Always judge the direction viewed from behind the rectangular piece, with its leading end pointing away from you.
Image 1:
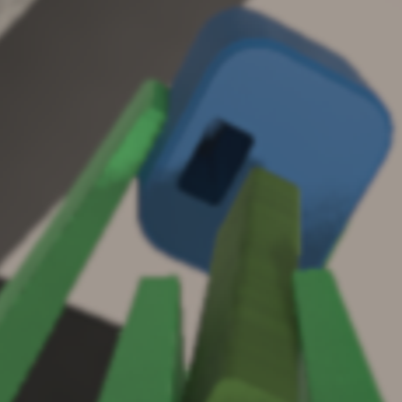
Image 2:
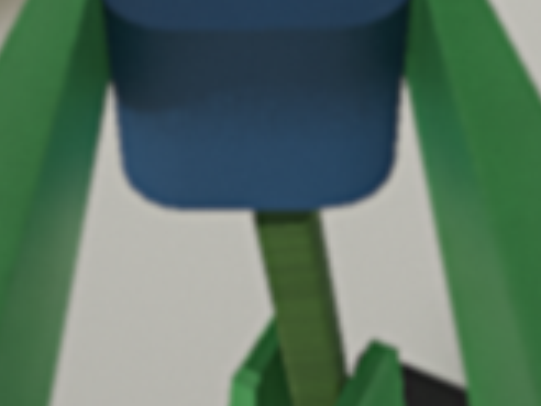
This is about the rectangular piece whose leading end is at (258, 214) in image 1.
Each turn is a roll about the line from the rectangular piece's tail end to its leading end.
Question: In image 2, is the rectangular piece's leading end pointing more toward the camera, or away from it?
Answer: Toward
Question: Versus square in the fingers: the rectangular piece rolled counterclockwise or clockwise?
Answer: Clockwise
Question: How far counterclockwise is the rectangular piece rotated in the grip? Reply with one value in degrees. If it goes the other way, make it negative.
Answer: -28
